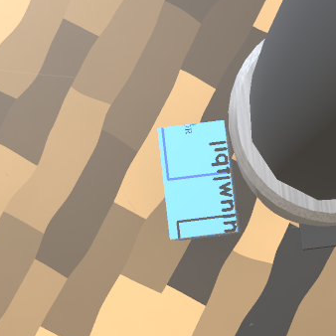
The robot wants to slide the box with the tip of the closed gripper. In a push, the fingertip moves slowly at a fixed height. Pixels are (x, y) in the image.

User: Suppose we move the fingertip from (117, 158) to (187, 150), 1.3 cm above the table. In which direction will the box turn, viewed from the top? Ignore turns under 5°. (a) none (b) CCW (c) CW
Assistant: c
